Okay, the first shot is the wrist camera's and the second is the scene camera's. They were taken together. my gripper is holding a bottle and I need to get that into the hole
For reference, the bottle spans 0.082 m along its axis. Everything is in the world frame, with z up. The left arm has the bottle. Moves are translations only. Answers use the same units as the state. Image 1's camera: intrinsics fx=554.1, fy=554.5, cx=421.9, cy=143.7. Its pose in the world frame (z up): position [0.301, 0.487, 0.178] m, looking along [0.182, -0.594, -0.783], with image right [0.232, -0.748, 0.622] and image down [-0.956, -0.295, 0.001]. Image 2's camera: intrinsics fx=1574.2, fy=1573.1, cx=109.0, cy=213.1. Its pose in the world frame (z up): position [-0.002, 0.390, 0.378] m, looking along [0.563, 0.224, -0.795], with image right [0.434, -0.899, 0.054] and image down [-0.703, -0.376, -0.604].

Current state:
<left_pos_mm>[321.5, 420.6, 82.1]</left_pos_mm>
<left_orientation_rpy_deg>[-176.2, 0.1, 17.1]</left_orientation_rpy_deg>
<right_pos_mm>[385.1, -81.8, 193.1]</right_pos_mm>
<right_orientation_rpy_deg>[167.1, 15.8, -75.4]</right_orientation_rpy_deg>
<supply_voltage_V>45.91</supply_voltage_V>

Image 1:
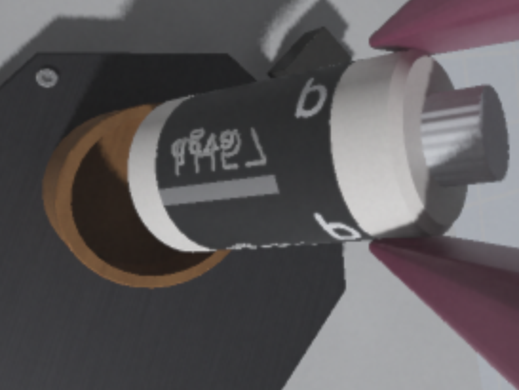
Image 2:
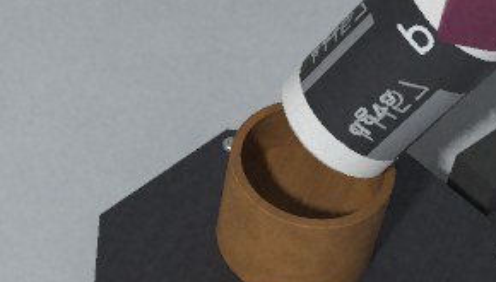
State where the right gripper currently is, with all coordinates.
[385.1, -81.8, 193.1]

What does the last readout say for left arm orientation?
[-176.2, 0.1, 17.1]

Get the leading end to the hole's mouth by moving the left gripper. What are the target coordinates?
[314.9, 422.4, 72.2]
